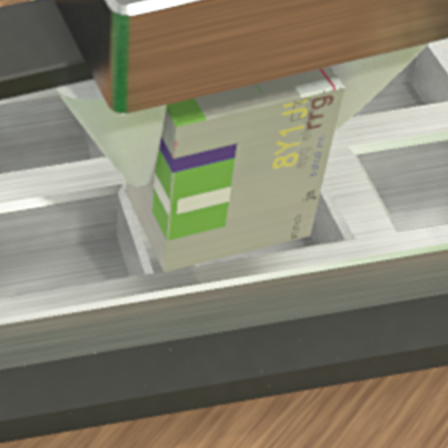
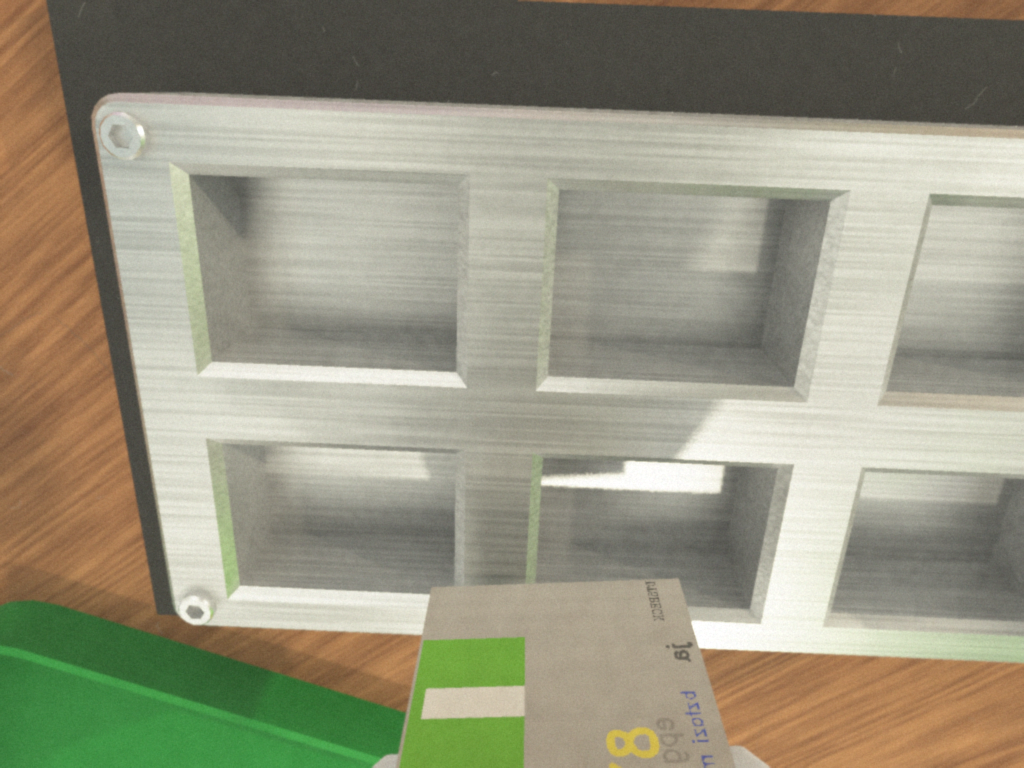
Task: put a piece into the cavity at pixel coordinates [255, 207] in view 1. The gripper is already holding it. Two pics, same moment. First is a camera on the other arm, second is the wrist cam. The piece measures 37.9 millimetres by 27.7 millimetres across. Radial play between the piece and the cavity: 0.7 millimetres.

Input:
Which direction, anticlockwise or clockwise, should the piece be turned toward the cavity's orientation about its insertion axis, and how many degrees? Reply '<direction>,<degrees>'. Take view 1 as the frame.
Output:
clockwise,6
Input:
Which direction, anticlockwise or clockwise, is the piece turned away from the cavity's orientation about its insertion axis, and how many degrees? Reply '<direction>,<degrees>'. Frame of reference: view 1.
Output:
anticlockwise,6
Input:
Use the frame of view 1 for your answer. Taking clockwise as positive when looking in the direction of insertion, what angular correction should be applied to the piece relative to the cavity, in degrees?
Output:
6°
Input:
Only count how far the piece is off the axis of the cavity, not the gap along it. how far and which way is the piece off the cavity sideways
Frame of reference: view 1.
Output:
10 mm left
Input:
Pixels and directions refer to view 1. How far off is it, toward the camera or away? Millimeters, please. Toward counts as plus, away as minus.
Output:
+18 mm
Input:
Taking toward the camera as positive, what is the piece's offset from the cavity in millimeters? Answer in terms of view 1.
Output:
18 mm
